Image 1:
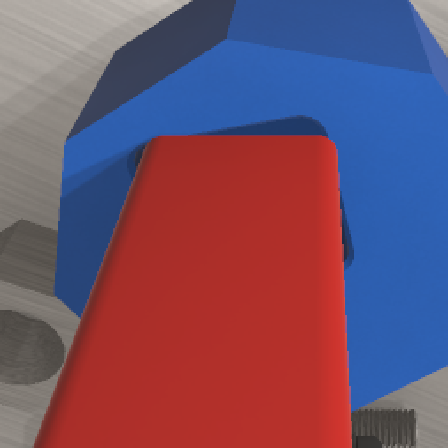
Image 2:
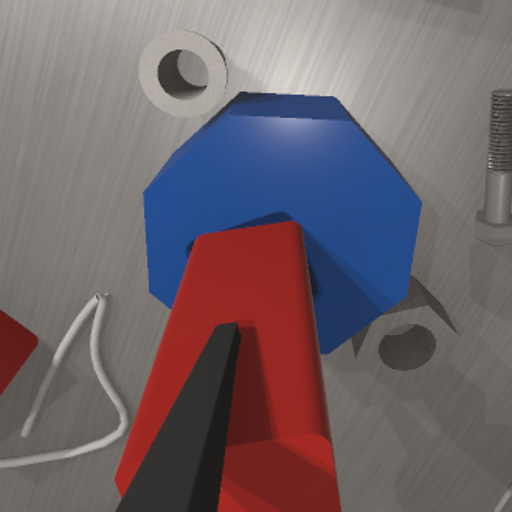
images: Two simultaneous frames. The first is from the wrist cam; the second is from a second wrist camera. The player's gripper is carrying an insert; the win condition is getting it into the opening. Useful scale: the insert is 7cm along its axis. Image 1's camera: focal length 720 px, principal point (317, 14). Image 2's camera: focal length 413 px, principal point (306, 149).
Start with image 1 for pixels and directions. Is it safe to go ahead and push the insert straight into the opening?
Not yet. Turn the insert 11° counterclockwise, as seen from its rear end. Then push it straight in.

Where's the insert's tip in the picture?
(244, 213)

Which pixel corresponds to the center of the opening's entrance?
(244, 211)

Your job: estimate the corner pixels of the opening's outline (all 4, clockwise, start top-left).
(126, 150), (317, 116), (352, 267), (179, 296)

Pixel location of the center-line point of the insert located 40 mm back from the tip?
(217, 405)

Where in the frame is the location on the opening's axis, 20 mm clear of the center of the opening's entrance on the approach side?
(234, 290)

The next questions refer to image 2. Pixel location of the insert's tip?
(255, 273)

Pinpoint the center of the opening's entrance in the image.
(255, 272)

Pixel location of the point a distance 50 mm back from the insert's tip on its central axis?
(246, 413)

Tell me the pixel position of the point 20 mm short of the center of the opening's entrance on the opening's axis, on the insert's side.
(251, 314)

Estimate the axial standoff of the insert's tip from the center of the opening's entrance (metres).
0.0005 m

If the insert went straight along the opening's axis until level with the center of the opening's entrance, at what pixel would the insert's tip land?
(255, 272)

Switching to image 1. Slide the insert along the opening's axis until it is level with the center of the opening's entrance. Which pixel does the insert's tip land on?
(244, 211)
